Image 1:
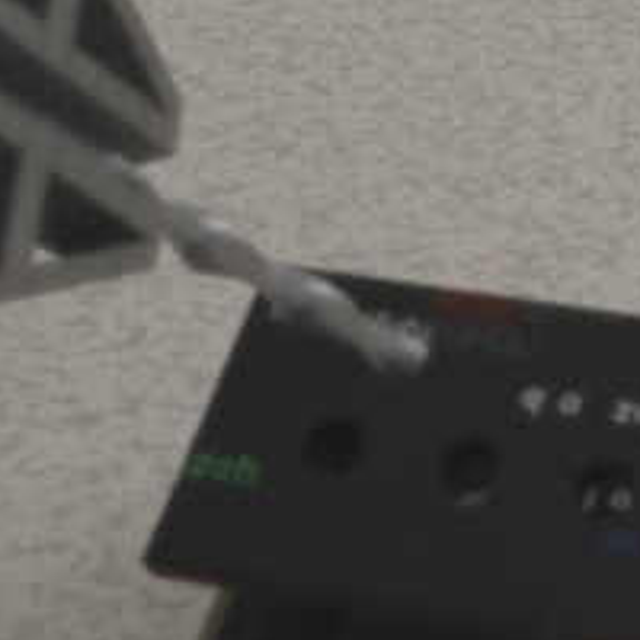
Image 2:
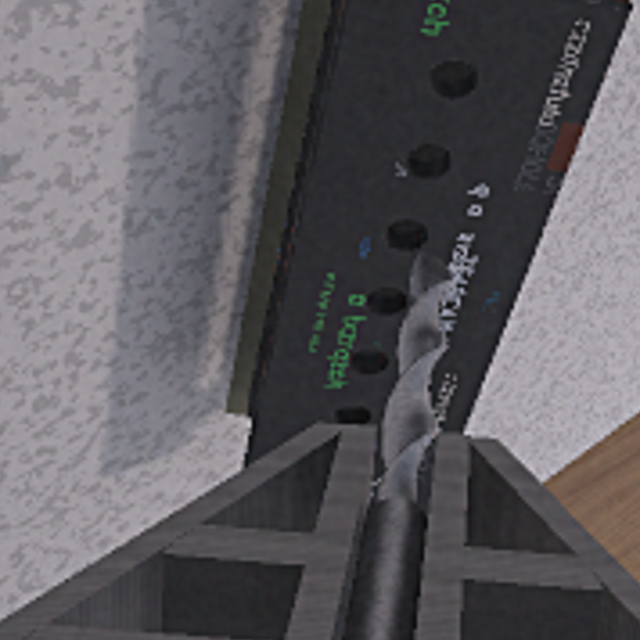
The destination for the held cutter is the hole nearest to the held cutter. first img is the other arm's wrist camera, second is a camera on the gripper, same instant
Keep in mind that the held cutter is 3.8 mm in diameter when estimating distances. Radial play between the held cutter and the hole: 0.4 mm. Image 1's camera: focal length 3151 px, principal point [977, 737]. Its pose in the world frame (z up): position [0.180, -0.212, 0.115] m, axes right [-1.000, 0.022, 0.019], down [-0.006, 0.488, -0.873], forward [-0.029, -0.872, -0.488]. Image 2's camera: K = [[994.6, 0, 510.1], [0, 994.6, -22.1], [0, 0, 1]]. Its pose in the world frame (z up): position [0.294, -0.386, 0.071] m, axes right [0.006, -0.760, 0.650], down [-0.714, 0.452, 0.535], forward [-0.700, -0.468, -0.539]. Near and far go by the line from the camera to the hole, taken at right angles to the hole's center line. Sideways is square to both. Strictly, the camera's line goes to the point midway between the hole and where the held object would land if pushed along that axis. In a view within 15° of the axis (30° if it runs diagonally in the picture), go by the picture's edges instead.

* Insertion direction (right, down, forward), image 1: [0.17, 0.44, 0.88]
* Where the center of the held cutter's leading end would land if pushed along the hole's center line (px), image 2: [428, 164]
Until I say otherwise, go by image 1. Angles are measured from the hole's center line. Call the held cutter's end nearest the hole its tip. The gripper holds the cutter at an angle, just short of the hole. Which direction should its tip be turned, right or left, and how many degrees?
Left, 20 degrees
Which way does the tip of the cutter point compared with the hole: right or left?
Right
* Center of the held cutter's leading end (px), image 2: [434, 266]
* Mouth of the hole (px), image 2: [428, 162]
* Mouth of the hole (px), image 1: [466, 467]
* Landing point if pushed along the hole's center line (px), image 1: [469, 466]
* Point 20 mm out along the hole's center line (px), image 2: [437, 328]
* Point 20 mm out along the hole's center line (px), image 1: [371, 310]
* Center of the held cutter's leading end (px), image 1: [409, 366]
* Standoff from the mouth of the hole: 13.2 mm
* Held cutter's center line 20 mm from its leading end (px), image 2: [412, 411]
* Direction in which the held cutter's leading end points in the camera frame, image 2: [0.00, -0.23, 0.97]
